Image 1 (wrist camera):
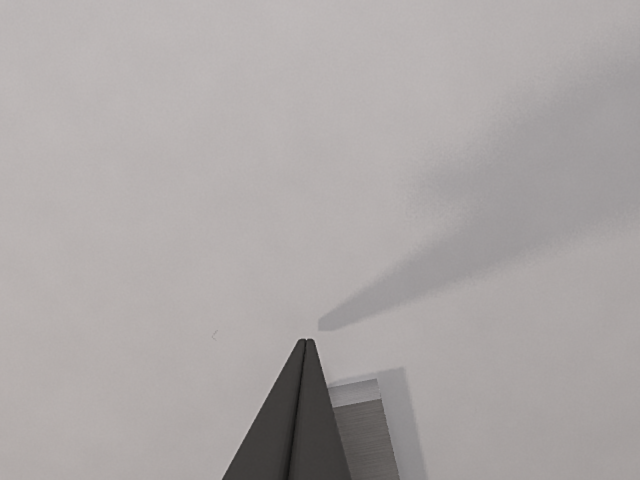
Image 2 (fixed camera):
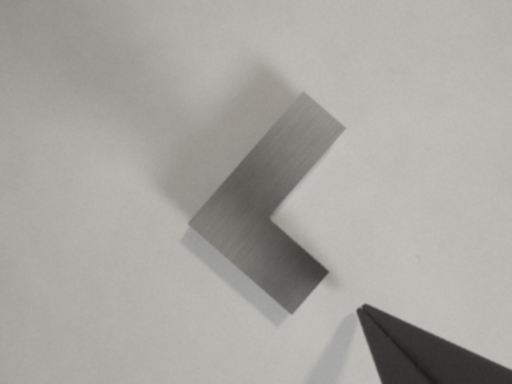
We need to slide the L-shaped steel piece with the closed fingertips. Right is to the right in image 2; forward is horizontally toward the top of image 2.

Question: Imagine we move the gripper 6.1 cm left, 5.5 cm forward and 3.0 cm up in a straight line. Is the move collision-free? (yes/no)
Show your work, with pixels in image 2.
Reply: Path of the gripper's tip: (363, 310) to (247, 209)
Height above the table: 0.9 cm to 3.9 cm
Nothing is in the way.
Answer: yes
